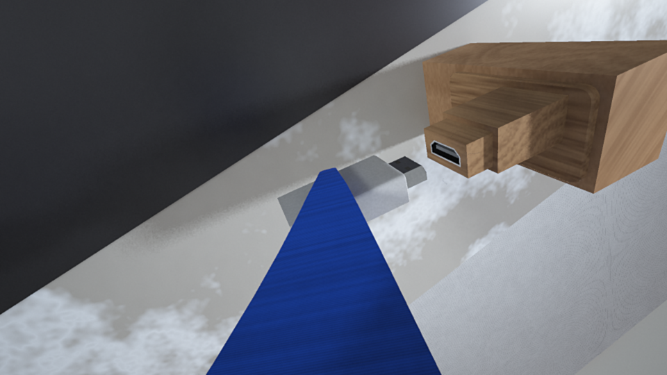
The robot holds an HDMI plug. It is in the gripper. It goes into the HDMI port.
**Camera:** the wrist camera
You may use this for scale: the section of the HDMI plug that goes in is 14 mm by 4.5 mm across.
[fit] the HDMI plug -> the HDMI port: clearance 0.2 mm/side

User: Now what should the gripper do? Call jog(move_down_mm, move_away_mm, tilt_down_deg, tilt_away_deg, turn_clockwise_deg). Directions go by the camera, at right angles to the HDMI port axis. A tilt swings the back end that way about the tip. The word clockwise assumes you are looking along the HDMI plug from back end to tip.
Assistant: jog(0.0, 0.1, 0, 0, 0)
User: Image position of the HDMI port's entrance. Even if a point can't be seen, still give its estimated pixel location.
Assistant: (444, 152)
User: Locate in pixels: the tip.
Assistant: (414, 166)
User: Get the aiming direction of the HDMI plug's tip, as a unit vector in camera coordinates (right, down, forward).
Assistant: [0.90, -0.41, 0.17]
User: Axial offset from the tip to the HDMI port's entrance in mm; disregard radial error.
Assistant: 12.3 mm
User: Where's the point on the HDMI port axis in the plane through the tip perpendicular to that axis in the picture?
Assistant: (414, 165)
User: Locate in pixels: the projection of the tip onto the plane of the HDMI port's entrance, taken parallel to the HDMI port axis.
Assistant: (444, 152)
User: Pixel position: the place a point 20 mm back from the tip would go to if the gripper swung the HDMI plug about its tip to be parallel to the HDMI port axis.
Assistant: (362, 190)
